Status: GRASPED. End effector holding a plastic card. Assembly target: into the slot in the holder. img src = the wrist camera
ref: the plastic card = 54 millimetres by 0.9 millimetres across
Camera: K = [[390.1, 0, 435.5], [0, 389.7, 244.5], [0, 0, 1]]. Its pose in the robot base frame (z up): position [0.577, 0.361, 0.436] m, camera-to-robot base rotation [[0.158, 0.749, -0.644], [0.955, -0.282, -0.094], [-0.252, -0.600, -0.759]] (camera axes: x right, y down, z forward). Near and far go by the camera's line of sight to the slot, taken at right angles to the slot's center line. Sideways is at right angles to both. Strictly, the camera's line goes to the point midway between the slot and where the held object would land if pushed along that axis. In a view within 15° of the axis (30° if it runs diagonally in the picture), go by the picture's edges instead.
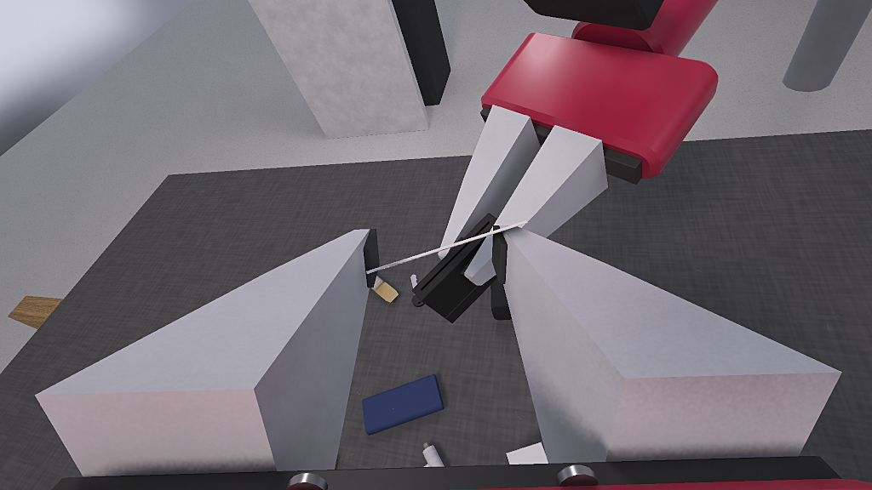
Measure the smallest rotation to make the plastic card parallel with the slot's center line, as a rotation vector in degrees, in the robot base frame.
[14, -30, -8]
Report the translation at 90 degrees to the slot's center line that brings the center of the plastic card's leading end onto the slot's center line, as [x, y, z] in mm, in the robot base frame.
[-0.5, 3.0, 0.6]
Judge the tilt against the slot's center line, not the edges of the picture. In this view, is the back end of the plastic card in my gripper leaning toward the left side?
No
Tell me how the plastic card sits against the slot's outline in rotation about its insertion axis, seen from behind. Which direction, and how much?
Clockwise, 28 degrees
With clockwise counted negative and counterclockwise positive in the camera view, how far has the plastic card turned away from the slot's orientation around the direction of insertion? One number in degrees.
-28°
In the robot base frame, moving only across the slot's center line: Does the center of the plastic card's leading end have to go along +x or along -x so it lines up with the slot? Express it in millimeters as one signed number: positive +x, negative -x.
-0.5
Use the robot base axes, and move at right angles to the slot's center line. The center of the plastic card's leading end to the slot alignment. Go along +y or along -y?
+y
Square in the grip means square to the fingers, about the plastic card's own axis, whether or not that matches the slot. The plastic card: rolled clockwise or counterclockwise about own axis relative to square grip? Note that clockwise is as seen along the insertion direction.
Counterclockwise
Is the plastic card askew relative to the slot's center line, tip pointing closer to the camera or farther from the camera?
Farther
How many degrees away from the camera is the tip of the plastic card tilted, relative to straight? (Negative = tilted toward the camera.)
34°
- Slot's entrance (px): (455, 255)
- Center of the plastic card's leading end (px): (442, 249)
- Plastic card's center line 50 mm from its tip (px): (444, 248)
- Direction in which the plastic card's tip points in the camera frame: [0.00, 0.02, 1.00]
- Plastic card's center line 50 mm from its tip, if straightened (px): (399, 202)
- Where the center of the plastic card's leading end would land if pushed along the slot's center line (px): (450, 258)
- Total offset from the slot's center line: 3.1 mm
